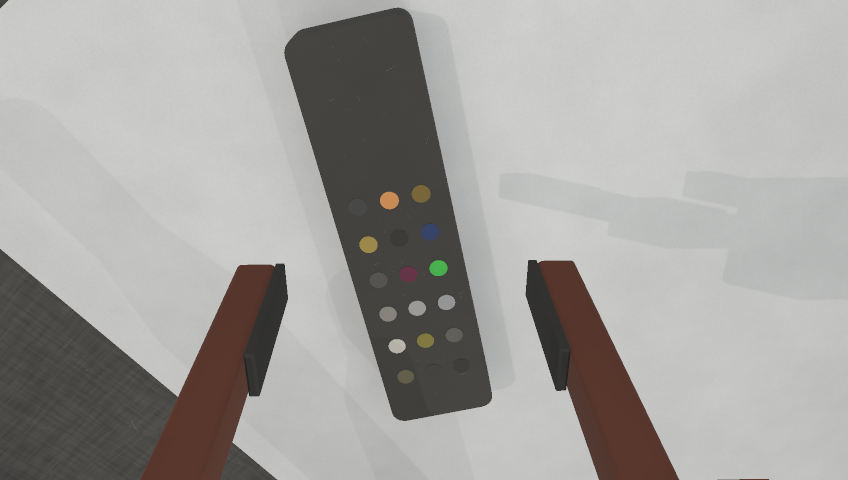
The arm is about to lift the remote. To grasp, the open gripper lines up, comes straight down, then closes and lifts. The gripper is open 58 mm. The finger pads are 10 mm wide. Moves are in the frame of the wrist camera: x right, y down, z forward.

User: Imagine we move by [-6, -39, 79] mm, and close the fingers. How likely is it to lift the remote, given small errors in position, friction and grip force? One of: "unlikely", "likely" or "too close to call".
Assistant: too close to call

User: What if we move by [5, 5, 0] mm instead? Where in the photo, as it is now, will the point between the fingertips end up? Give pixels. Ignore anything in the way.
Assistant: [427, 300]

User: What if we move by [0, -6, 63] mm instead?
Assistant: [411, 249]

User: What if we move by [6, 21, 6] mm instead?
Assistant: [432, 362]

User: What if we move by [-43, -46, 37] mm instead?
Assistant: [266, 116]

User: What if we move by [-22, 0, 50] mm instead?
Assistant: [342, 269]

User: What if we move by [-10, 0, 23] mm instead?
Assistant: [373, 274]
